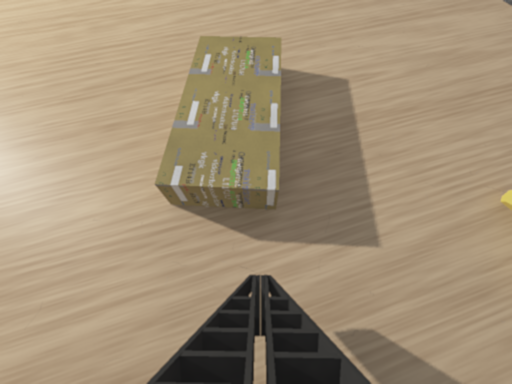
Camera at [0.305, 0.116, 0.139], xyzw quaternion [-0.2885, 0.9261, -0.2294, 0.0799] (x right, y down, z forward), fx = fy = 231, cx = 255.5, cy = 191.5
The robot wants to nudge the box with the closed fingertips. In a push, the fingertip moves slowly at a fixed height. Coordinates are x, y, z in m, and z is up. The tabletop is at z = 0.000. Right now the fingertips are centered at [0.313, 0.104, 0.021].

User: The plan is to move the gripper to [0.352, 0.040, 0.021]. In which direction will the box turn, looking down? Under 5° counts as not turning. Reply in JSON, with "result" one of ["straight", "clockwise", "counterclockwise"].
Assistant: {"result": "counterclockwise"}
